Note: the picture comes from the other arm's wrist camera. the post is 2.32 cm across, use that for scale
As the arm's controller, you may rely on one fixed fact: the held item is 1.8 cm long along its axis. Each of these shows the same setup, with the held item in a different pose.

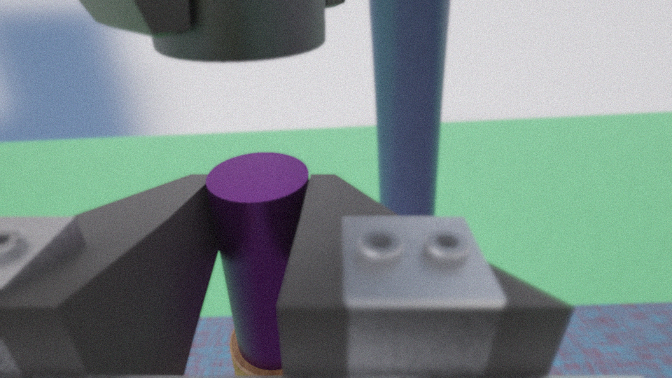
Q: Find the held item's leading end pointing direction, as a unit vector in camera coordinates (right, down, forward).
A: [0.00, 0.85, 0.52]

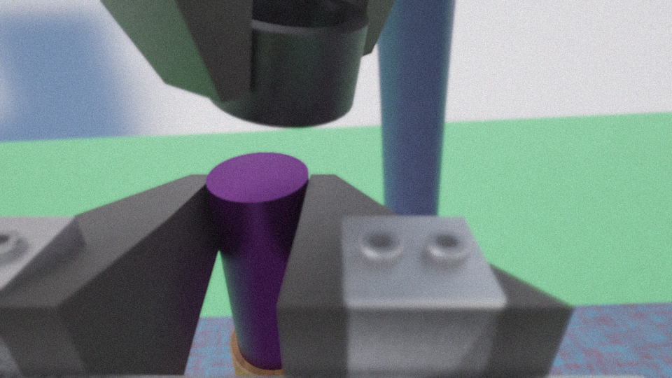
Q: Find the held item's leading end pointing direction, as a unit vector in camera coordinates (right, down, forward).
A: [-0.14, 0.78, 0.61]

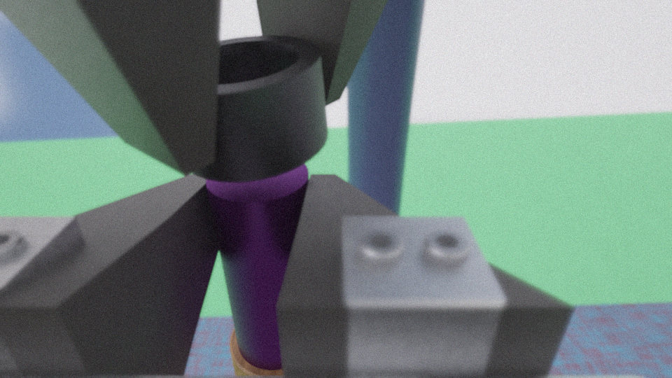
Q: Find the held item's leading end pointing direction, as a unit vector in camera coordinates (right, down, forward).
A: [0.07, 0.80, 0.59]

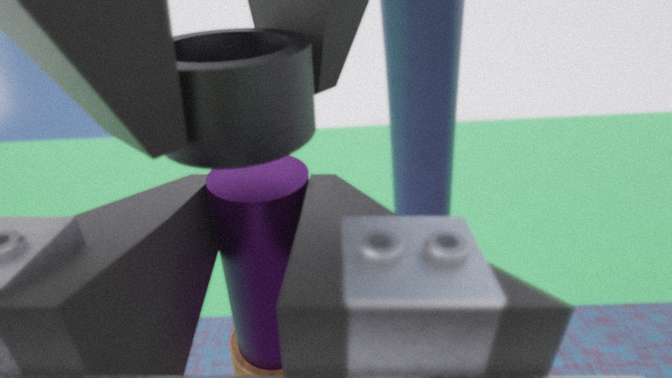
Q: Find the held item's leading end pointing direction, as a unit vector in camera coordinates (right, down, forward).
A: [0.03, 0.85, 0.53]

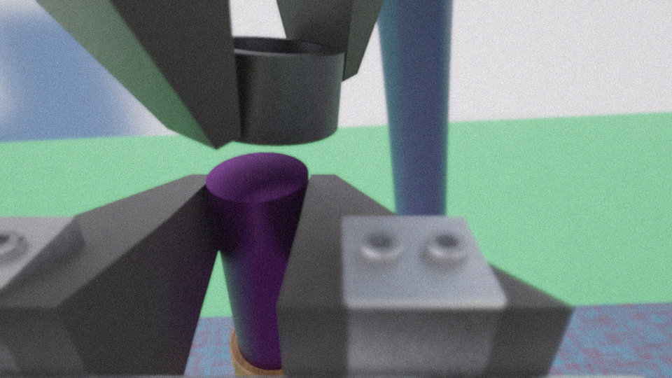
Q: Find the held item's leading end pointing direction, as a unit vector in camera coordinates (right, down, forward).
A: [-0.08, 0.90, 0.43]
